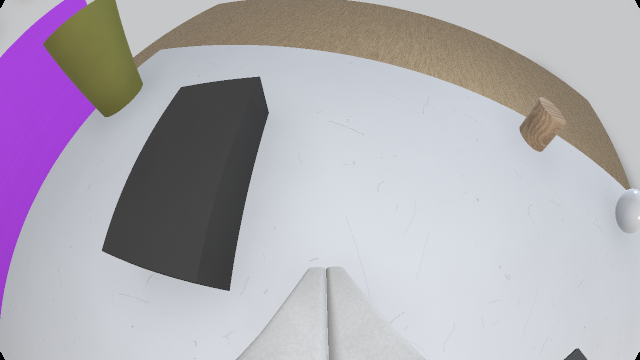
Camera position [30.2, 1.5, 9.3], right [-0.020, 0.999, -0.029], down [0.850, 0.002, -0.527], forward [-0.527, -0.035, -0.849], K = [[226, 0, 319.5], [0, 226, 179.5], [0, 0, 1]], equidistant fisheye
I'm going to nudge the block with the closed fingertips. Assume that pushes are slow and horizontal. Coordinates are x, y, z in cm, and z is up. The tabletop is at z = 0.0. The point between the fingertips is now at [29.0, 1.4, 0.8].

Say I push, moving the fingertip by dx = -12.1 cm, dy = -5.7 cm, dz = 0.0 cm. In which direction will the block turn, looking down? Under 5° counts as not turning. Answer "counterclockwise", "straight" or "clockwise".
counterclockwise

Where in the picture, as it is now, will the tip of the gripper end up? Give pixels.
[245, 83]

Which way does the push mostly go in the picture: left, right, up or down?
up

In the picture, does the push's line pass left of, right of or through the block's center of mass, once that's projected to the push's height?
Right of it
